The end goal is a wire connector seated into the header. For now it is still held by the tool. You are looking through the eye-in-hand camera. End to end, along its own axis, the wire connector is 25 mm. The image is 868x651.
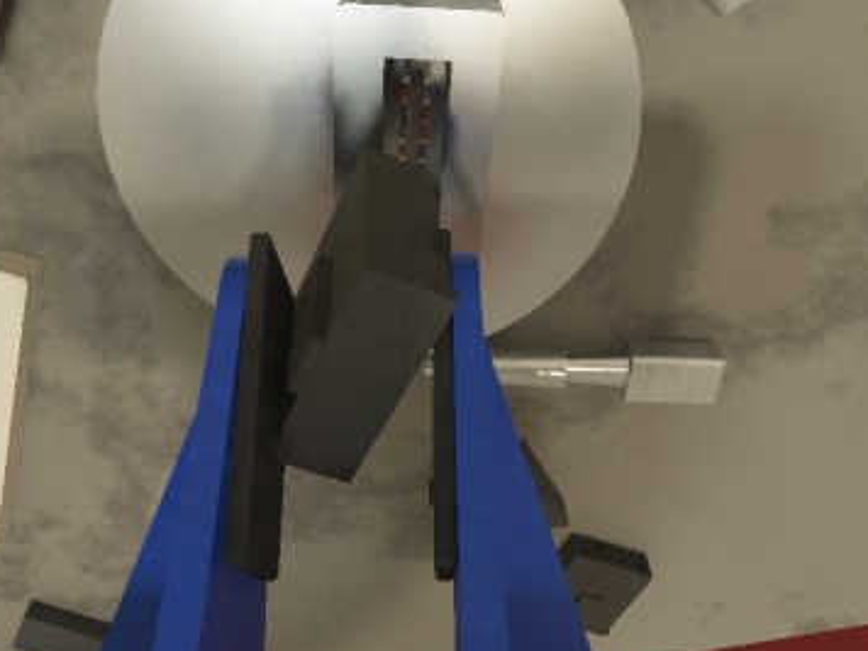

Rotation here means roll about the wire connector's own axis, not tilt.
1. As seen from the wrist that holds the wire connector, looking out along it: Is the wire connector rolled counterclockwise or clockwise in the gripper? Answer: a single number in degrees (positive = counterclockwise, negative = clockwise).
-26.7

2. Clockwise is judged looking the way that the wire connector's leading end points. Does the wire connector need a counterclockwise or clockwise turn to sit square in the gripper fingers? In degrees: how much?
counterclockwise, 26.7 degrees

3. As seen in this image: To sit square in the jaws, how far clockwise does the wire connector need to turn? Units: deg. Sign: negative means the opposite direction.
-26.7

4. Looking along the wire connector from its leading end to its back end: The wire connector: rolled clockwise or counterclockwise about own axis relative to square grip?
counterclockwise
